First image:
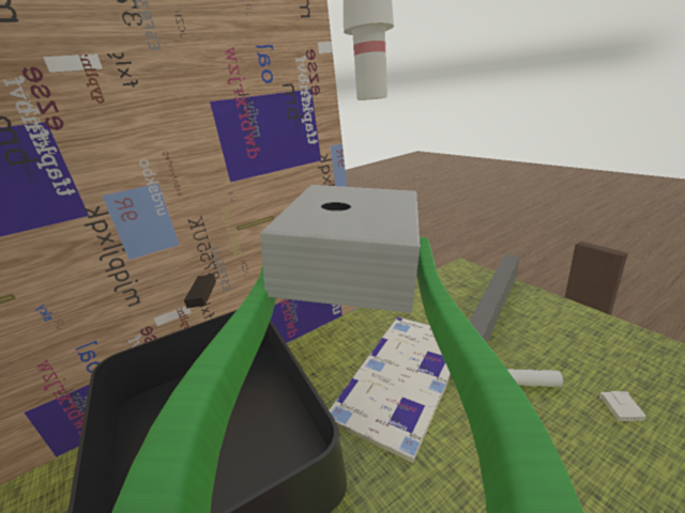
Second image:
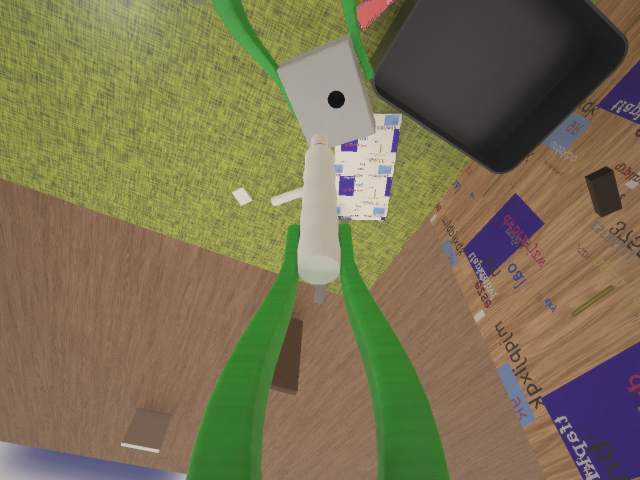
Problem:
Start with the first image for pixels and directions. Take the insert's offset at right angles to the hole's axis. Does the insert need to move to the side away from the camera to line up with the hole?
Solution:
No
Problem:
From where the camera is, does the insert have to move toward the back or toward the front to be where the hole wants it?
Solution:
front
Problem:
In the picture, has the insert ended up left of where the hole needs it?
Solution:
No
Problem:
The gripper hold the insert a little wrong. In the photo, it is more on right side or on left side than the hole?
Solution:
Right side
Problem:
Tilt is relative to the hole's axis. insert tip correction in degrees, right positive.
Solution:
-6
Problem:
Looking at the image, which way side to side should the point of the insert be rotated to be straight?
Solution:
Left
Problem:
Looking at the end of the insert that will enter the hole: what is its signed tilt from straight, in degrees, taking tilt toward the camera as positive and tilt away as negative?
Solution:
4°
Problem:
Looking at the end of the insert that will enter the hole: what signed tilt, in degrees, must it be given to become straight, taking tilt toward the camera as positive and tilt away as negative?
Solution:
-4°
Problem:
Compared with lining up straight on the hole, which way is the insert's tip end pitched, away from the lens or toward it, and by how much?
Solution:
Toward the lens, 4°
